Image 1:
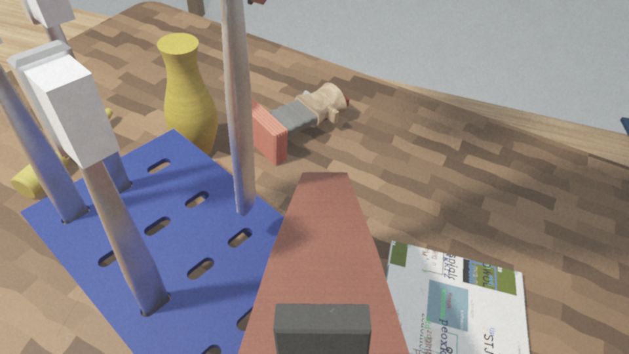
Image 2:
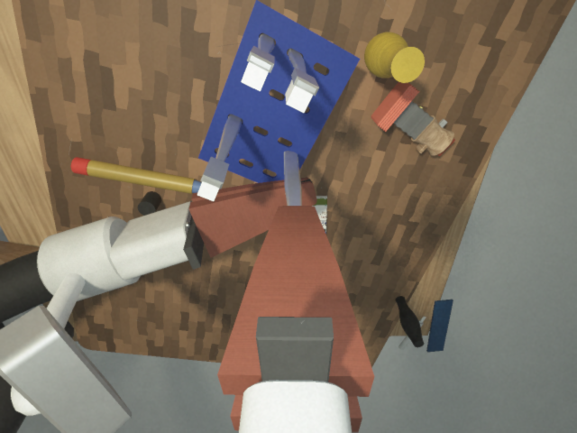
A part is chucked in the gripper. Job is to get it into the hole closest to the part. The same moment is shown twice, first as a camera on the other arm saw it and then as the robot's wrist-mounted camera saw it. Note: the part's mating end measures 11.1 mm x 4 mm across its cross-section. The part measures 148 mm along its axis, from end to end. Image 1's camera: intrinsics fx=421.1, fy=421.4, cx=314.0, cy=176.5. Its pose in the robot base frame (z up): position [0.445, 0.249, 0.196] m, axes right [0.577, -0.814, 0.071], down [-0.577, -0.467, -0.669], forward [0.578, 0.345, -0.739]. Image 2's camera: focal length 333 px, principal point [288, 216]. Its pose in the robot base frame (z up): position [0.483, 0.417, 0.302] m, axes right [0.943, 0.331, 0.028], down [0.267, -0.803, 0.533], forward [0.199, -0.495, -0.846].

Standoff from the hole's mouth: 16.3 mm
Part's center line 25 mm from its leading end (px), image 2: [291, 165]
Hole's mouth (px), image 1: [240, 237]
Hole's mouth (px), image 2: [285, 142]
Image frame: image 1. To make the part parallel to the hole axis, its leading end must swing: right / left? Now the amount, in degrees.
0°
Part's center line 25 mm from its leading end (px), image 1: [244, 170]
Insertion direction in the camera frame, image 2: [-0.03, -0.53, 0.85]
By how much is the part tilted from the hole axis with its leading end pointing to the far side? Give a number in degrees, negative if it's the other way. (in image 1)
0
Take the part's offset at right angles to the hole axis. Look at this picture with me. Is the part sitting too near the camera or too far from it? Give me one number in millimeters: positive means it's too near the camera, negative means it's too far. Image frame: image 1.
-2.3 mm
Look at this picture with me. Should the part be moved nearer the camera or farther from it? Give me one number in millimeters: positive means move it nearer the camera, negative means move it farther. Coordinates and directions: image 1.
+2.3 mm
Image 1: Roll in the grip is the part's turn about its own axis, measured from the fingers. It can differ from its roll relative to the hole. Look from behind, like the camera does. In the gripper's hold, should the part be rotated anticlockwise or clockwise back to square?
It should be rotated anticlockwise by 13 degrees.
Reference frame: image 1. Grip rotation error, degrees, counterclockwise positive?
-13°
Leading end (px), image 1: [246, 210]
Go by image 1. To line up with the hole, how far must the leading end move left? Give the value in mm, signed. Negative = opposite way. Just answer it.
3.9
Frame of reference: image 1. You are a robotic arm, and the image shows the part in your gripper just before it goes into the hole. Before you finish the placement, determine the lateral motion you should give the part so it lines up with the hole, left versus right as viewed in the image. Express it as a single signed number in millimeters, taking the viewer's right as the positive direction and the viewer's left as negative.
-3.9 mm
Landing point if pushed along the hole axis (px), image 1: [248, 232]
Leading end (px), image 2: [290, 152]
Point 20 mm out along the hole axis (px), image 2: [285, 151]
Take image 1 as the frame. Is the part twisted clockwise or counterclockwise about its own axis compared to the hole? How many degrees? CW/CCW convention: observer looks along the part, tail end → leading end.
14° counterclockwise
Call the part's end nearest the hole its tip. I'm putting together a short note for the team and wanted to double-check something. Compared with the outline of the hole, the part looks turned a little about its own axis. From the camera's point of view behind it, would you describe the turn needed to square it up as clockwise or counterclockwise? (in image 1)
Clockwise
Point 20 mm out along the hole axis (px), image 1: [237, 210]
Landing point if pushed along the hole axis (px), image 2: [289, 145]
